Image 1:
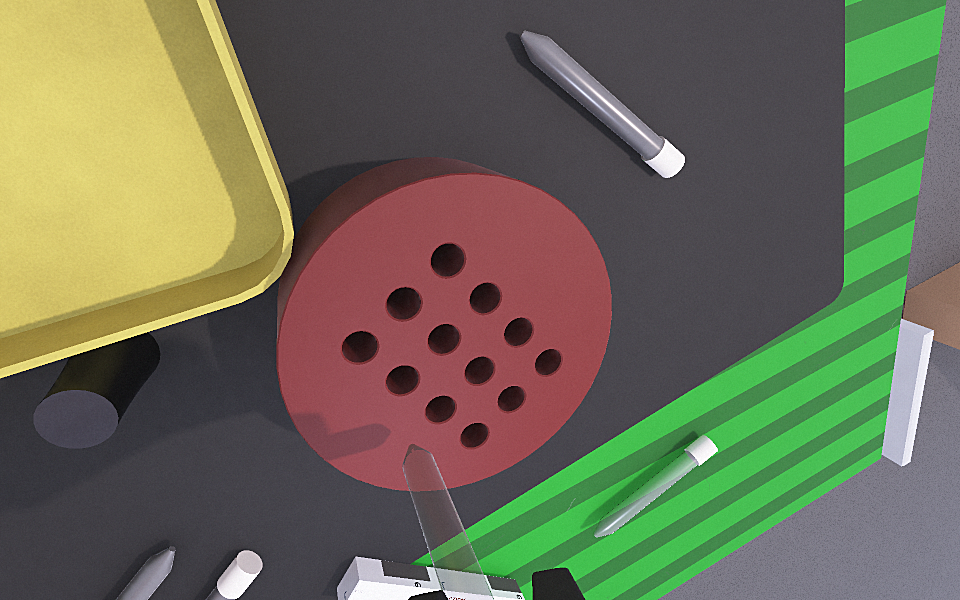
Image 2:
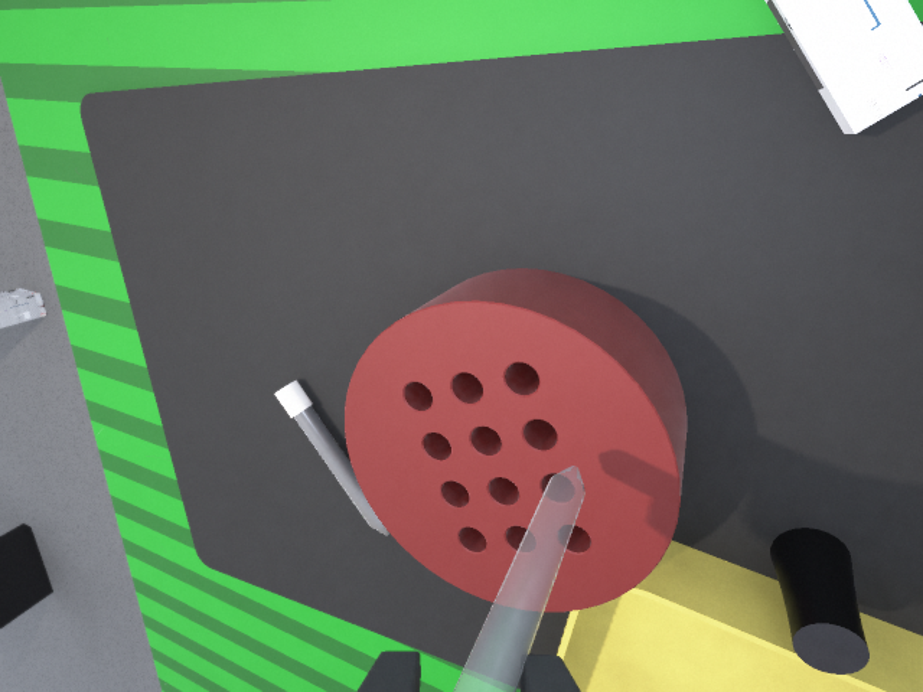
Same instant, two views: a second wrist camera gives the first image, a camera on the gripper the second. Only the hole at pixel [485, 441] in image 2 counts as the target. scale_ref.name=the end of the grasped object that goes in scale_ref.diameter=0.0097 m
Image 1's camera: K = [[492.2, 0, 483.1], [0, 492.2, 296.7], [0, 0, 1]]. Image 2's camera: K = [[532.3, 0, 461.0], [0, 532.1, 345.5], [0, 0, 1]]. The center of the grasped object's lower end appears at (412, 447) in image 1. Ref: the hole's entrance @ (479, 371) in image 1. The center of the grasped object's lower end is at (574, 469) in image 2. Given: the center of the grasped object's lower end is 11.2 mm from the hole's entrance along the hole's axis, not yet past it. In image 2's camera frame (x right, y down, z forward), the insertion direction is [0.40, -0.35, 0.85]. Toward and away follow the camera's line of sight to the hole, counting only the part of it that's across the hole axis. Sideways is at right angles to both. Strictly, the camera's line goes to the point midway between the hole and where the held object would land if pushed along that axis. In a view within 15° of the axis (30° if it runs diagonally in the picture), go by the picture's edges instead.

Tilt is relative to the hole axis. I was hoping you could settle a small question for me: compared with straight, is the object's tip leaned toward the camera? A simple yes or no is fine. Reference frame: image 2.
Yes
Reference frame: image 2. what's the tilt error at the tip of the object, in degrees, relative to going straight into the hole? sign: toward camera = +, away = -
+3°
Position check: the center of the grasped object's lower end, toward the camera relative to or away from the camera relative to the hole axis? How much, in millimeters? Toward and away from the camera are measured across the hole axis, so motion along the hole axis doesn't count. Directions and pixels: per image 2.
16.7 mm toward
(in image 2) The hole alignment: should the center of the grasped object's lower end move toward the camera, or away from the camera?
Away
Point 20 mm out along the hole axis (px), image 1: (502, 402)
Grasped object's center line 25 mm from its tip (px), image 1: (432, 500)
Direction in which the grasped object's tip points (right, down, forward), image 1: [-0.34, -0.31, 0.89]
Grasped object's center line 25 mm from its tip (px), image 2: (549, 530)
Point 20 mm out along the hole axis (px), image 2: (460, 476)
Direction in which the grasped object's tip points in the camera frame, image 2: [0.41, -0.39, 0.82]
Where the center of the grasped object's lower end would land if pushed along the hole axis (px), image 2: (583, 448)
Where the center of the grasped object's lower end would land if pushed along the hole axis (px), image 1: (404, 426)
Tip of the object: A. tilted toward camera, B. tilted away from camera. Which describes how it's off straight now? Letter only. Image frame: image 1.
B
